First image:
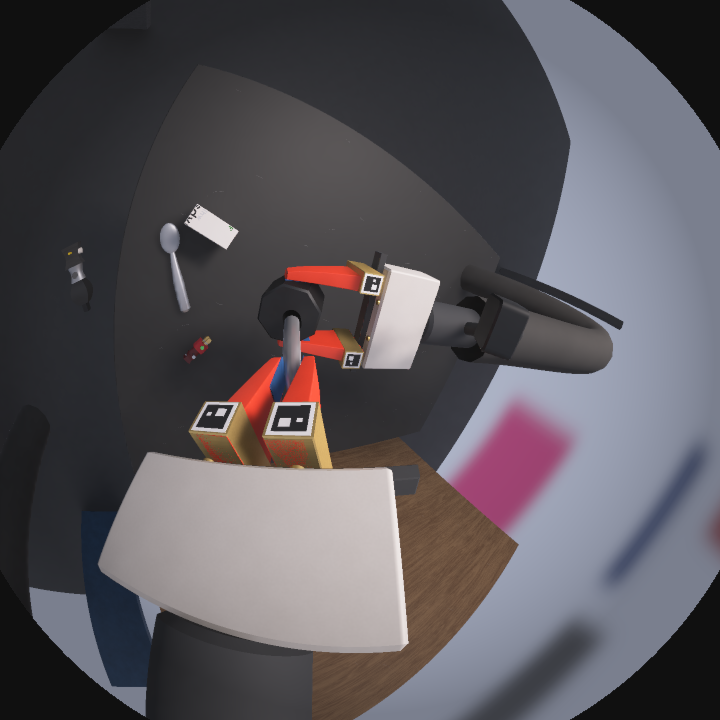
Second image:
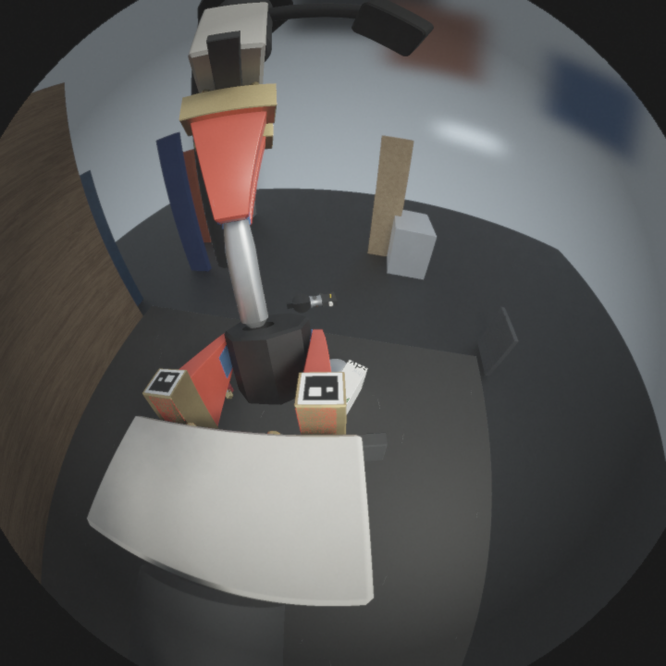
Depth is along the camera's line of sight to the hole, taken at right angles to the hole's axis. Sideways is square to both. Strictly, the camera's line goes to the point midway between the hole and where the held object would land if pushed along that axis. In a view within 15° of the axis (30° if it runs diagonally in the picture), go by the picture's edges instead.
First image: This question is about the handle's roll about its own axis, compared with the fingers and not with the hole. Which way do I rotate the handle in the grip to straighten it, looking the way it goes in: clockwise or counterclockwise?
counterclockwise

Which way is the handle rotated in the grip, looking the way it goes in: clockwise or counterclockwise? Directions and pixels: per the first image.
clockwise

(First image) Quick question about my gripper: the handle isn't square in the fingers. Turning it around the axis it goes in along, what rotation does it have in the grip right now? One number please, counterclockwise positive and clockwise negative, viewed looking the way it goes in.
-8°

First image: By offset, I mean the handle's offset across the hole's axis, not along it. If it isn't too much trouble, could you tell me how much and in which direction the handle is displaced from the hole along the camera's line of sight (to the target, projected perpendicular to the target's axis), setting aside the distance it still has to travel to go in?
1.1 mm away from the camera

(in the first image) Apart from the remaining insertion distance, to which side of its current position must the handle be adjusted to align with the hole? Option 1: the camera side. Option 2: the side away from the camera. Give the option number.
1

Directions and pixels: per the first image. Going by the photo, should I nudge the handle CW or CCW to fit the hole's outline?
Nudge it 8° CCW.

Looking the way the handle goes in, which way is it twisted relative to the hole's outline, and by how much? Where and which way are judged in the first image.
Clockwise, 8°

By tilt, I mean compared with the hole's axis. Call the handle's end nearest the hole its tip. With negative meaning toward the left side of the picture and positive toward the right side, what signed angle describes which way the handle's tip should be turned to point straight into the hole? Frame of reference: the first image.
+9°

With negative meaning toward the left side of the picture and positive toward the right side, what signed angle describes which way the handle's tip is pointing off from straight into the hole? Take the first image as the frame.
-9°

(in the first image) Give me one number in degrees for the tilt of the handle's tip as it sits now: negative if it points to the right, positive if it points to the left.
+9°
